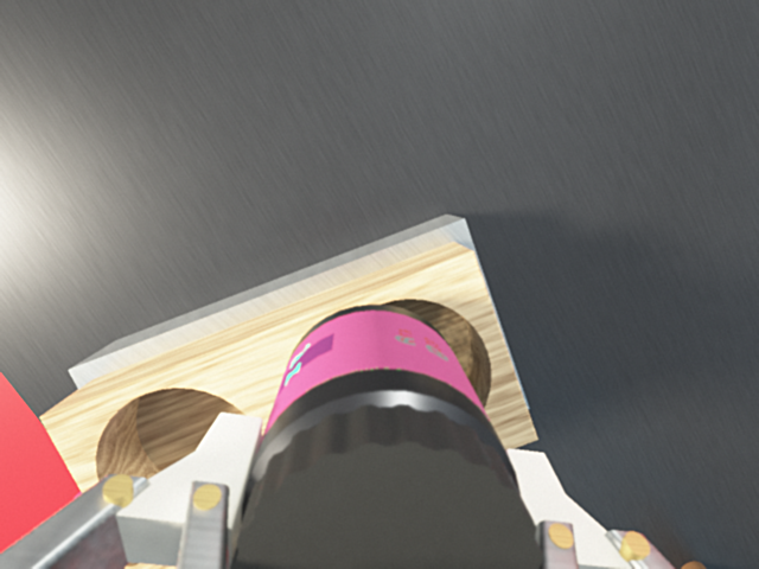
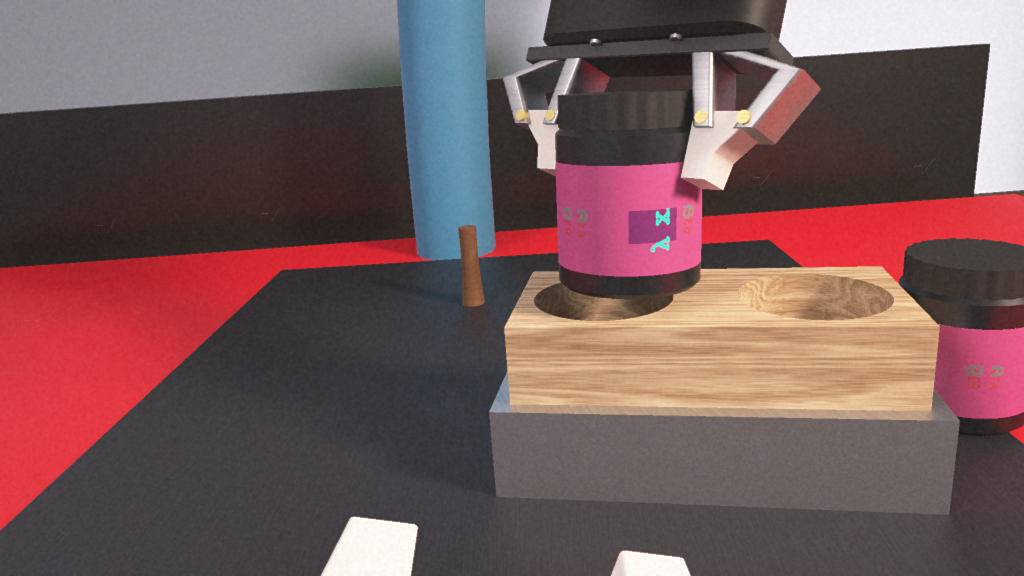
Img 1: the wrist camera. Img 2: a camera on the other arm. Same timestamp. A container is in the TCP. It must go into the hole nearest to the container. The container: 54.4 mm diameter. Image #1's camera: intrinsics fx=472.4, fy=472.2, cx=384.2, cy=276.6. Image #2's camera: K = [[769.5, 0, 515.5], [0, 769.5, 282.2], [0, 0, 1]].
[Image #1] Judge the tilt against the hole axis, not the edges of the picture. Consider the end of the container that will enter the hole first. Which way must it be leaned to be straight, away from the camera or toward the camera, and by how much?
Away from the camera, 3.0°

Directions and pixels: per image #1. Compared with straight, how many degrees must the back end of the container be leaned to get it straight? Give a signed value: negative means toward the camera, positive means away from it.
-3.0°

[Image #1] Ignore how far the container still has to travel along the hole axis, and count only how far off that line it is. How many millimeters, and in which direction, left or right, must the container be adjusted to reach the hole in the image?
11.9 mm, right

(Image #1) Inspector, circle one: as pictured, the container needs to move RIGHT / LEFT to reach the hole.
Right

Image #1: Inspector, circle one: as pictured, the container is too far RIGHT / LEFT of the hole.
Left

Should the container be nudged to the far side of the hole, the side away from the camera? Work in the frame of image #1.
Yes

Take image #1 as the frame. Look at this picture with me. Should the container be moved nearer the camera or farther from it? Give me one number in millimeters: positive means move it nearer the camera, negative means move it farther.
-4.4 mm

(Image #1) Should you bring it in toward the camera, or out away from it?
Out away from it
